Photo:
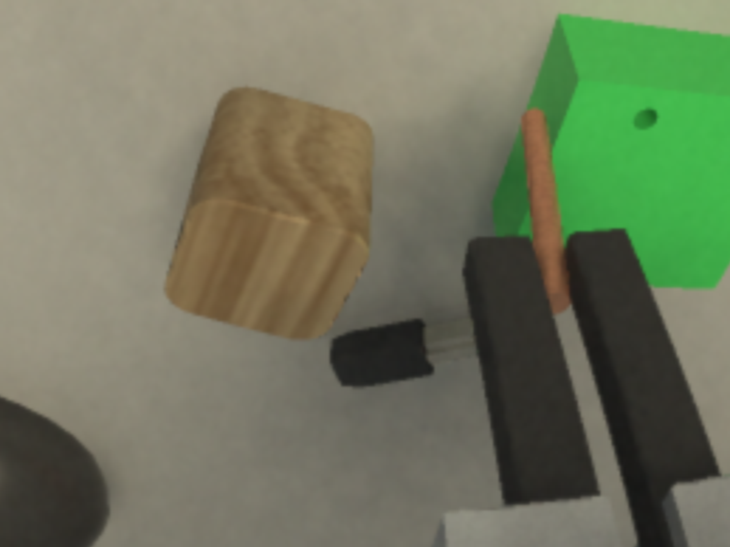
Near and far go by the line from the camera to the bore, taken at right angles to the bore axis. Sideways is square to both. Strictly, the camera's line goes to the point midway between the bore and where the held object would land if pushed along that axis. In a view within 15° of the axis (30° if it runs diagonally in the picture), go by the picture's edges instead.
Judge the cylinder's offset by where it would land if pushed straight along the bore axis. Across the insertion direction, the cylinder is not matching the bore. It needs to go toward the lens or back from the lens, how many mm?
Back from the lens, 16 mm.

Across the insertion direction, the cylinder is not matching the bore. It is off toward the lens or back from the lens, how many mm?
Toward the lens, 16 mm.

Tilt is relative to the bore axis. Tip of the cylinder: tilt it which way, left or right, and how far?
2° to the left

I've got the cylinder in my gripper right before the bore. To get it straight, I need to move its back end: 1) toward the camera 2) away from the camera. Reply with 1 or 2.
2

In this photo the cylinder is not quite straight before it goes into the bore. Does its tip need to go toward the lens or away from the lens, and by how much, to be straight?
Toward the lens, 3°

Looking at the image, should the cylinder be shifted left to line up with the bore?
No

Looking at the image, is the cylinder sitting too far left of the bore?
Yes
